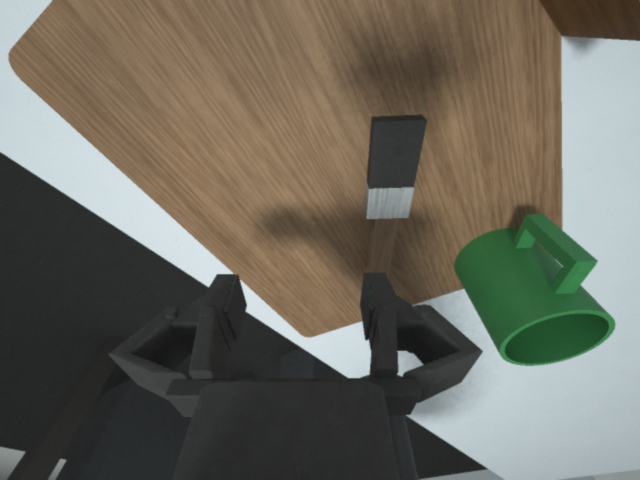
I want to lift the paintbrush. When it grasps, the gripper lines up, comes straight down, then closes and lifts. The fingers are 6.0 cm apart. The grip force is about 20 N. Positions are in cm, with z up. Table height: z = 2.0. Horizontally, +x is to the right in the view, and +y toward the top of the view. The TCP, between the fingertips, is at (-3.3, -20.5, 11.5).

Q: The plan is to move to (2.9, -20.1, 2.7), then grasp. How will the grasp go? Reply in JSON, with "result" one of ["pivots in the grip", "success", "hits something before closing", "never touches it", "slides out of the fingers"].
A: {"result": "success"}

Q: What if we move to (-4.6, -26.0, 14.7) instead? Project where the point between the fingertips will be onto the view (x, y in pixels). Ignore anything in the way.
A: (279, 403)

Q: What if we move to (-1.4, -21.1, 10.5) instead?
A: (338, 283)

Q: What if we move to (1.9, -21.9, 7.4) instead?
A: (385, 256)

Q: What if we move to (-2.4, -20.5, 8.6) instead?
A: (320, 251)
